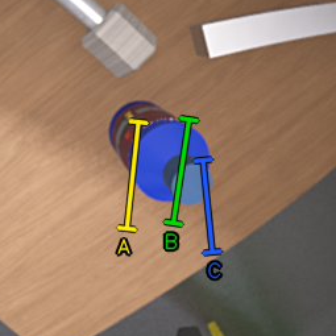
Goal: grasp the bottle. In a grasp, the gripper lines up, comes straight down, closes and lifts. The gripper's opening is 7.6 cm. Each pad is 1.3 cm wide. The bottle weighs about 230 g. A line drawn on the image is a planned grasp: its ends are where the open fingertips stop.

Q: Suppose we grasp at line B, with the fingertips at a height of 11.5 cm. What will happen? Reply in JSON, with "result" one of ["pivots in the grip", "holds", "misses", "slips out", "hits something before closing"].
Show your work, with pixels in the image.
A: Open fingertips: [173, 223] and [189, 119]
Way in: clear.
The fingers overlap it by 2.3 cm from their tips.
Width at the pads: 2.8 cm
Once gripped, the pads press on it about 20° from head-on.
Weight: about 230 g
Center of mass: [156, 148], 0.1 cm horizontally from the middle of where it's gripped
The pads can hold that.
Answer: {"result": "holds"}
